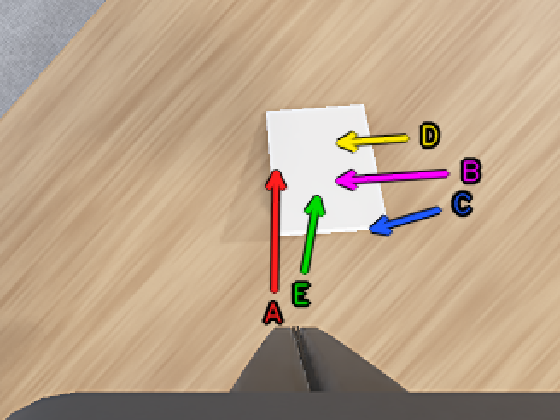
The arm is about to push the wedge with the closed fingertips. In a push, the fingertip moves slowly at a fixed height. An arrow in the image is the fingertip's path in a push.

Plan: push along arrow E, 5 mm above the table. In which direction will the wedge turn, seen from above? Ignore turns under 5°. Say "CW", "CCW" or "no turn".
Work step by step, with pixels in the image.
The push goes from (304, 271) to (316, 198).
In the image, it goes mostly up.
The center of mass is at (322, 181).
The push's line passes through the center of mass.
Pushing up, through the center of mass, slides it with almost no turn.
Answer: no turn
